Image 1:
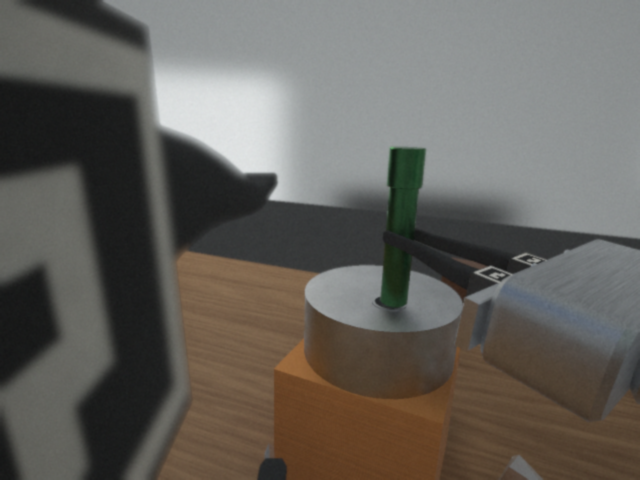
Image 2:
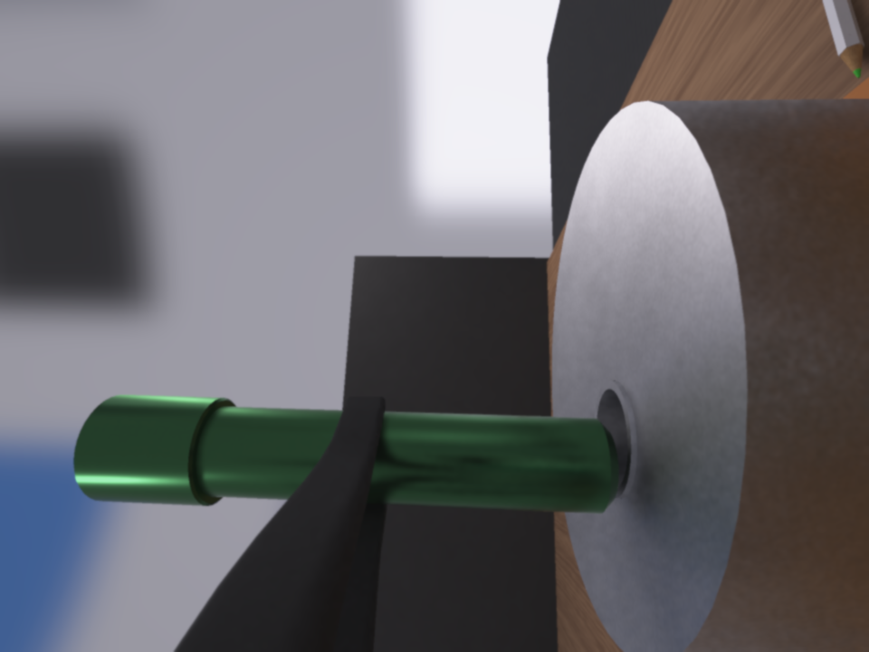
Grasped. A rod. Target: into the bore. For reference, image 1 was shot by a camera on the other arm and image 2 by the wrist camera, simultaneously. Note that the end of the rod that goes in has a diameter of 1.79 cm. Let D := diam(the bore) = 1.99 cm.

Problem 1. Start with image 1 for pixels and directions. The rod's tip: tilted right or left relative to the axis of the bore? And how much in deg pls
0°
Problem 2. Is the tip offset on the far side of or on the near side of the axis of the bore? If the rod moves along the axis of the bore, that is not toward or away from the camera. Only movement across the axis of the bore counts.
near side
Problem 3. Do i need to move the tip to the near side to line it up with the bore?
no
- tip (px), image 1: (393, 303)
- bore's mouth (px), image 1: (389, 302)
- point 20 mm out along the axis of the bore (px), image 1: (391, 274)
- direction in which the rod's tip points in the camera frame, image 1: [-0.03, 0.96, 0.29]
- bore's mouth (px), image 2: (610, 437)
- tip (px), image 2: (606, 465)
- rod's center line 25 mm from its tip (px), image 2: (478, 460)
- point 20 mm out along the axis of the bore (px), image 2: (512, 434)
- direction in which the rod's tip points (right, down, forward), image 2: [1.00, 0.02, -0.06]
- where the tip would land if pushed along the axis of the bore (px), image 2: (618, 465)
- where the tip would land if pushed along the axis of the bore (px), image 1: (393, 306)
